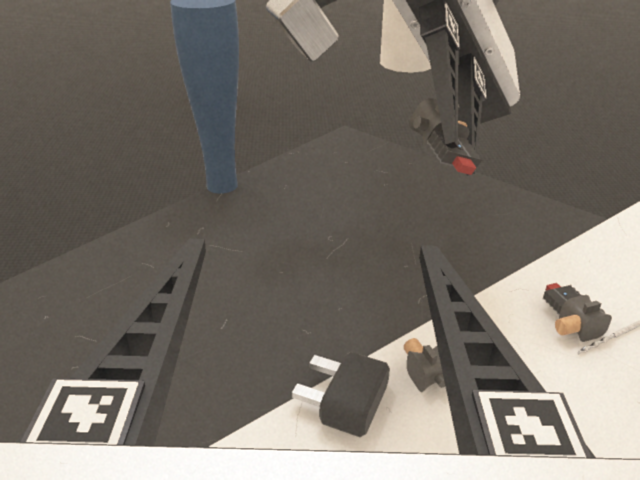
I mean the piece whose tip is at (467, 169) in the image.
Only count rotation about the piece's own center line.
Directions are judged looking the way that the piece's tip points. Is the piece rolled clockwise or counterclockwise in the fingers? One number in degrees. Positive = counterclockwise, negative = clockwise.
-30
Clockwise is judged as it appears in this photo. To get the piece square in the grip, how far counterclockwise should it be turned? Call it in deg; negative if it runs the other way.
-30
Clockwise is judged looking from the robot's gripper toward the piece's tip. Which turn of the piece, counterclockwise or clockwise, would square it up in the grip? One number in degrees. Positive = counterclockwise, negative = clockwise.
30
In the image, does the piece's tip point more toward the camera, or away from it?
toward
